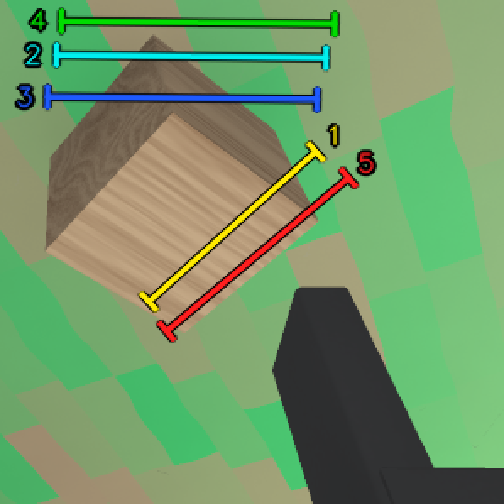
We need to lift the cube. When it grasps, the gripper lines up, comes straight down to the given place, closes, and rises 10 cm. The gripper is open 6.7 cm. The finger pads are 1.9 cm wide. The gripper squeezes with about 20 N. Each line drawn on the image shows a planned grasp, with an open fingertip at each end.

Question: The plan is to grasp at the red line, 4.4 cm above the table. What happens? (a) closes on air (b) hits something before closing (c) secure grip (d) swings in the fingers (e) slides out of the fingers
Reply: c
